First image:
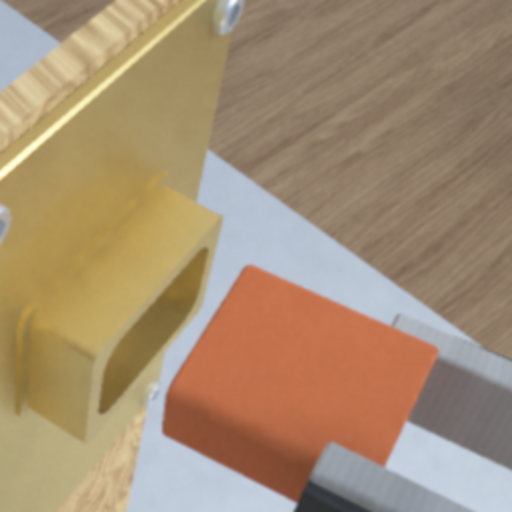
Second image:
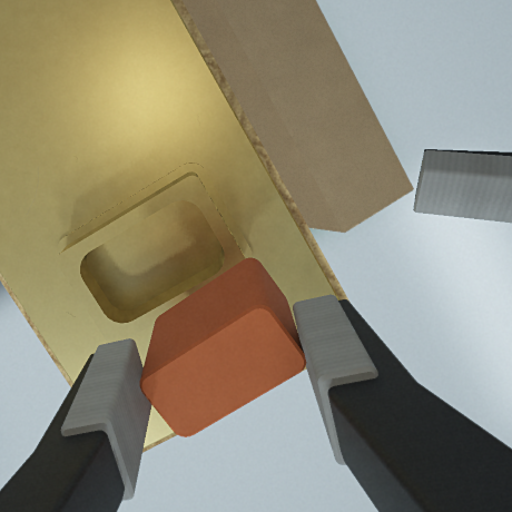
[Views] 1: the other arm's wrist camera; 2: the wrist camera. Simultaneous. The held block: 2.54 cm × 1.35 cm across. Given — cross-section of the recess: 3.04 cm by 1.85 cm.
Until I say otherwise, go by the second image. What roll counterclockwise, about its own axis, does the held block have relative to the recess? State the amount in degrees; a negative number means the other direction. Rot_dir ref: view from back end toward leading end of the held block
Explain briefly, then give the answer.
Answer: Across its leading end, its midline runs from (171, 344) to (271, 280)
Matched to the recess, that would run from (168, 340) to (274, 285)
So it's rolled about 6° counterclockwise
So: 6

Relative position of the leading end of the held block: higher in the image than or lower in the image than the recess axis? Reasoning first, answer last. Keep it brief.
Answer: Leading end at (219, 313), recess at (151, 263)
Gap along the axis ≈ 11.9 mm
Pushed straight in, it lands at (216, 297)
Its miss has a component of 32.9 px down in the image
Scale that way ≈ 4.38 px/mm
Offset = 32.9 / 4.38 = 7.5 mm
So: Lower

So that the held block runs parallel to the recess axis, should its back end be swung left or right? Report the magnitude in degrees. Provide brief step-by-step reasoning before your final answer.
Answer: Leading end at (219, 313)
20 mm back along its center line: (220, 353)
If it were straight, that would be at (227, 347)
The difference has a component of 6.3 px left
At about 5.84 px/mm, that's 6.3 / 5.84 = 1.1 mm
Its back end leans asin(1.1 / 20) = 3° that way, so its leading end points right
So: 3° right

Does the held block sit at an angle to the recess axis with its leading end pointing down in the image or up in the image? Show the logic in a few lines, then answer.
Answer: Leading end at (219, 313)
20 mm back along its center line: (220, 353)
If it were straight, that would be at (227, 347)
The difference has a component of 6.7 px down in the image
At about 5.46 px/mm, that's 6.7 / 5.46 = 1.2 mm
Its back end leans asin(1.2 / 20) = 3° that way, so its leading end points up in the image
So: Up

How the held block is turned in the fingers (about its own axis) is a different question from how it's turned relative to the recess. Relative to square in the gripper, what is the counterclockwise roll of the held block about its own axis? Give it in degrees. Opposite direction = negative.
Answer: 21
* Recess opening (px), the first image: (154, 330)
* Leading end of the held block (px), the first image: (204, 347)
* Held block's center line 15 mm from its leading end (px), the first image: (303, 394)
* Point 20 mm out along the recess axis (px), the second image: (146, 286)
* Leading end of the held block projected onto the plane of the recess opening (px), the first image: (134, 307)

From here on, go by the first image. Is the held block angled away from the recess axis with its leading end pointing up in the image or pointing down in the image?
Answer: Down

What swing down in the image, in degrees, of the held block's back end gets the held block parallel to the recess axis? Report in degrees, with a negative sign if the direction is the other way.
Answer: 4

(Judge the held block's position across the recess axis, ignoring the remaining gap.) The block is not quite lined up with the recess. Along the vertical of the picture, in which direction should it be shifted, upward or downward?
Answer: Downward

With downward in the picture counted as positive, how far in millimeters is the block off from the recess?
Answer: -1.5 mm
